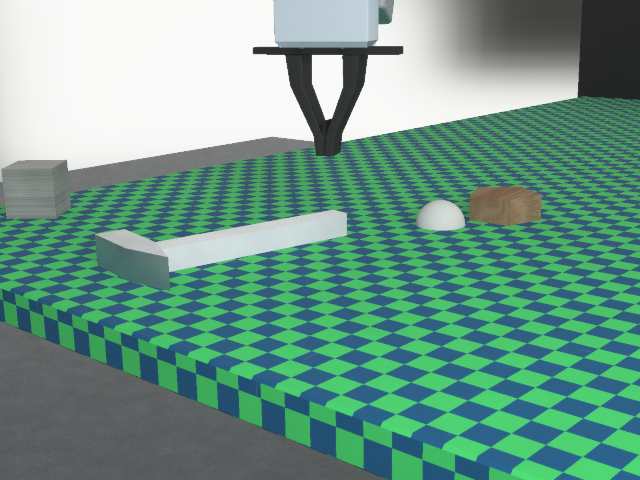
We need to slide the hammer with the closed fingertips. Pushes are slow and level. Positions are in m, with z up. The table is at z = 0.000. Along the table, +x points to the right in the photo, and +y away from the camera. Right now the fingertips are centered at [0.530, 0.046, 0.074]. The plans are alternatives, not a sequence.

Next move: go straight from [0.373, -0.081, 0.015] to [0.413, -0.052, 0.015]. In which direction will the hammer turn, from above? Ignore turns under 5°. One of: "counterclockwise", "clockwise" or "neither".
counterclockwise

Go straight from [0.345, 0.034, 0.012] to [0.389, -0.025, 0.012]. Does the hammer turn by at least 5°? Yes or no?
No

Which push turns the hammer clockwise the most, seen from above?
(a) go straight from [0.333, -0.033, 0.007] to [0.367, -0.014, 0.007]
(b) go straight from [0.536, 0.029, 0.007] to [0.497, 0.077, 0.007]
(a)

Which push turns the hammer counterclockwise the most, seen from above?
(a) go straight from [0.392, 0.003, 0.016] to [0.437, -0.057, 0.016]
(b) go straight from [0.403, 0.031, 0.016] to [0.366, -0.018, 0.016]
(b)
